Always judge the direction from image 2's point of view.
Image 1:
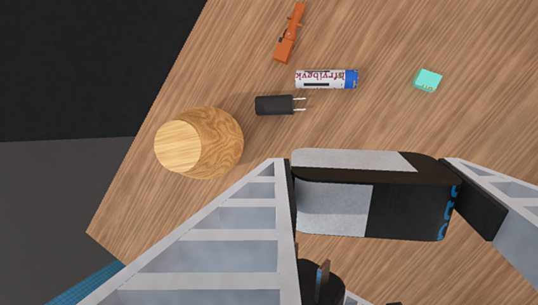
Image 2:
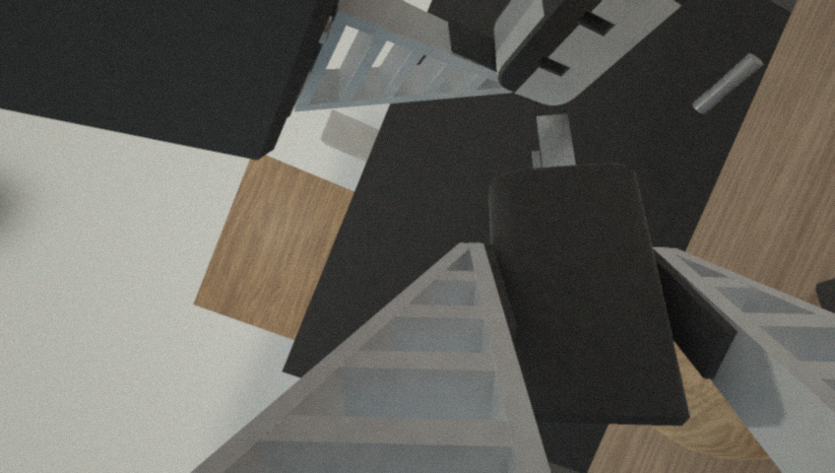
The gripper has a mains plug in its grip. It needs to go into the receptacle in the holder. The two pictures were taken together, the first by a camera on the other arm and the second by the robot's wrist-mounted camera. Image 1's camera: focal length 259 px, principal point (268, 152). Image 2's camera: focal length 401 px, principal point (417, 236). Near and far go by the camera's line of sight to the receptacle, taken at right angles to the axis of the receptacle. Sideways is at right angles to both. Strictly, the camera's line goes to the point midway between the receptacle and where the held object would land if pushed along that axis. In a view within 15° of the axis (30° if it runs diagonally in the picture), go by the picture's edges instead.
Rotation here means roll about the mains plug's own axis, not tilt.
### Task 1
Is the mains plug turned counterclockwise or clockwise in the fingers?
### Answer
counterclockwise
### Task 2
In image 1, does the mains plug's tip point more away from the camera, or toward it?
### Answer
toward
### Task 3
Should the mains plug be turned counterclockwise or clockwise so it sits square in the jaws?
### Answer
clockwise
